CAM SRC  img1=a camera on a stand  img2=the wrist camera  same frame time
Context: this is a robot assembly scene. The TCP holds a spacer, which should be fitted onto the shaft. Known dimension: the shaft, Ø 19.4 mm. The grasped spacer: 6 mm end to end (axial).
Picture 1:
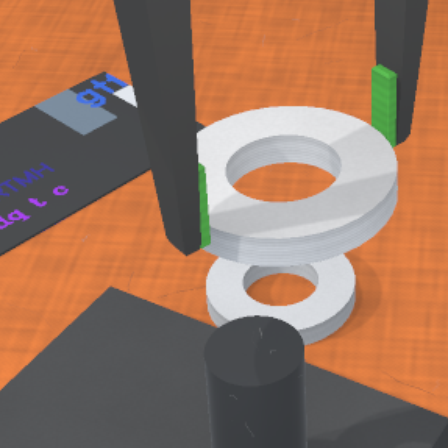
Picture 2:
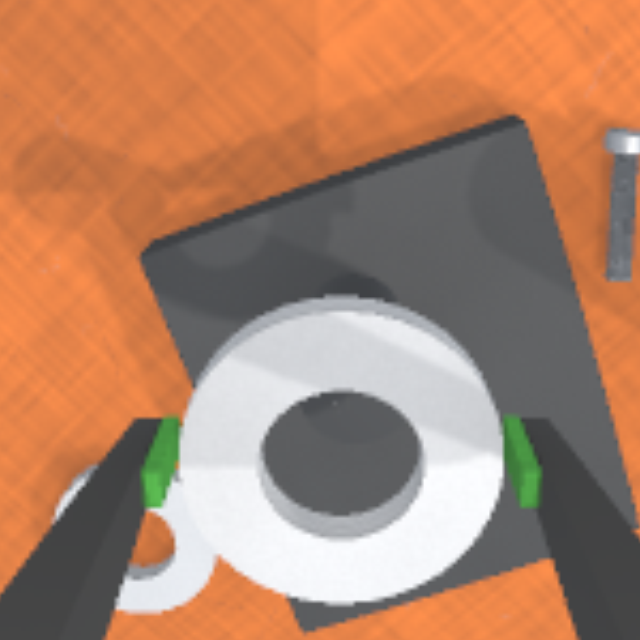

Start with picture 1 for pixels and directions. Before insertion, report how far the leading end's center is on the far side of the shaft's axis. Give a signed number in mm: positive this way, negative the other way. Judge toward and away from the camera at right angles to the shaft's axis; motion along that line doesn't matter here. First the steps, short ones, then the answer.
Picture 1: leading end at (285, 195), shaft at (254, 349)
Picture 2: leading end at (341, 446), shaft at (356, 390)
Let g be the gap along the axis, d the offset away from picture 1's camera, and s the offset to the right in picture 1
s ≈ 7.0 mm
In picture 1 it looks 25.8 mm out along the axis: 0.72 g + 0.69 d - 0.01 s = 25.8
In picture 2 it looks -2.2 mm across the axis (right is positive): -0.63 d - 0.77 s = -2.2
Solving: g = 40.8 mm, d = -5.1 mm
=> -5.1
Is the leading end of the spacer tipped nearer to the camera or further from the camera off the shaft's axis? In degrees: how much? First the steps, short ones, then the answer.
If it were straight, the spacer would be seen about 53° from end-on
It's seen about 54° from end-on
Its tail end leans 54 - 53 = 1° further from the camera, so its leading end points nearer to the camera
=> Nearer, 1 degree
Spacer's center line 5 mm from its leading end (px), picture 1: (283, 171)
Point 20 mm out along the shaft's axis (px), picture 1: (249, 270)
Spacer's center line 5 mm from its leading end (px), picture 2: (341, 464)
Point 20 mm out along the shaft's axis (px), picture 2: (358, 439)
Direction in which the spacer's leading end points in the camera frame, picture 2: [-0.01, -0.38, 0.93]
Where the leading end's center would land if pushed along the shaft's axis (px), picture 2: (341, 342)
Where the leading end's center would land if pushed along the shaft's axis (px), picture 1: (291, 366)
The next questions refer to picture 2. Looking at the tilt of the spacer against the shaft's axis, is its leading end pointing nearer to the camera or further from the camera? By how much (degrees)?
Nearer, 1 degree
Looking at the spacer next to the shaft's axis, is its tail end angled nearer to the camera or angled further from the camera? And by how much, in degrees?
Further, 1 degree
